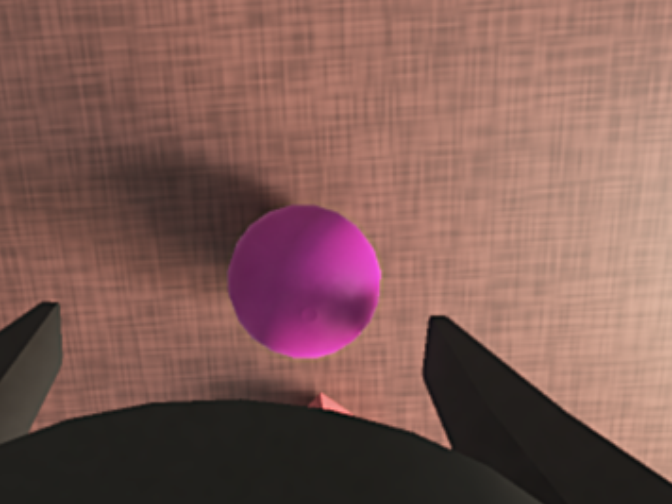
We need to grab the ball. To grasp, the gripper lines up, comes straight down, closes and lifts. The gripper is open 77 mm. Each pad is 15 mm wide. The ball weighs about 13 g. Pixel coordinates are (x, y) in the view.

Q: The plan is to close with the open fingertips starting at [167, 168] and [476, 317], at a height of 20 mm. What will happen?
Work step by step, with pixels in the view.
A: Way in: clear.
The fingers overlap it by 14 mm from their tips.
Width at the pads: 31 mm
Once gripped, the pads press on it about 15° from head-on.
Weight: about 13 g
Center of mass: [303, 280], 10 mm horizontally from the middle of where it's gripped
The pads can hold that.
Answer: It's held firmly, and lifts cleanly.
